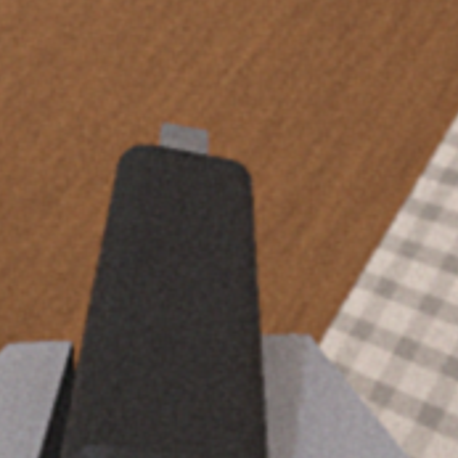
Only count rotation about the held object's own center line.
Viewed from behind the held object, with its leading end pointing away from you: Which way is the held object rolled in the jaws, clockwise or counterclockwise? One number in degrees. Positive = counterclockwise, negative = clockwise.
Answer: -14
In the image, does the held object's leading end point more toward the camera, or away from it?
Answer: Away
